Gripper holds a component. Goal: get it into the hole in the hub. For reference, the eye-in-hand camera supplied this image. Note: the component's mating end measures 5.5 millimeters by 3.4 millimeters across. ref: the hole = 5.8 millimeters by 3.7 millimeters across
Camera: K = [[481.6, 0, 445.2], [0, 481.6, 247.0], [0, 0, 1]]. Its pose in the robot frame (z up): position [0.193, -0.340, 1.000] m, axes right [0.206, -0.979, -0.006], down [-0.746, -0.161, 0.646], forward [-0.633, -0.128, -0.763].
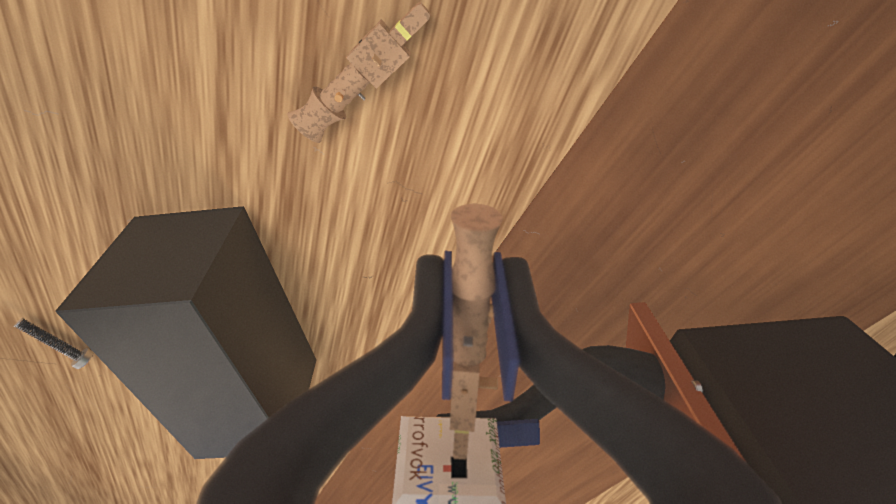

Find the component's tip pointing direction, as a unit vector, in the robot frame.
[-0.95, -0.16, 0.28]
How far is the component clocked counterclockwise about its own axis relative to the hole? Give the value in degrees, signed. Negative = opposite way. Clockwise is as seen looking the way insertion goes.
-4
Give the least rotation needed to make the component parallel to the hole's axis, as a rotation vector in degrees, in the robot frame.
[1, -5, 0]
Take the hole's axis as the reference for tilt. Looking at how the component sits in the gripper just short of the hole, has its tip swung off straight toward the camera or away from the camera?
Its tip has swung 5° toward the camera.
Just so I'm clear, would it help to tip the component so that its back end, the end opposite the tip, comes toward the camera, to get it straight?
Yes
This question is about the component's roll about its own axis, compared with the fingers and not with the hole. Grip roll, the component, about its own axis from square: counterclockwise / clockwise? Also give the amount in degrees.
clockwise, 4°
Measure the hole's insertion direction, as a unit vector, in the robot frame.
[-0.97, -0.17, 0.20]
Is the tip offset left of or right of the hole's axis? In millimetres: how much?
0.0 mm
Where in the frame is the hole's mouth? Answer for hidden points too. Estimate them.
(459, 467)
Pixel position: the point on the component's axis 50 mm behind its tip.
(473, 269)
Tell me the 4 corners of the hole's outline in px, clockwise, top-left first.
(451, 457), (466, 457), (466, 477), (451, 477)
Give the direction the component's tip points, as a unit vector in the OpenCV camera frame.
[-0.04, 0.91, 0.40]
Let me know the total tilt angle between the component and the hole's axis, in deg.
5°
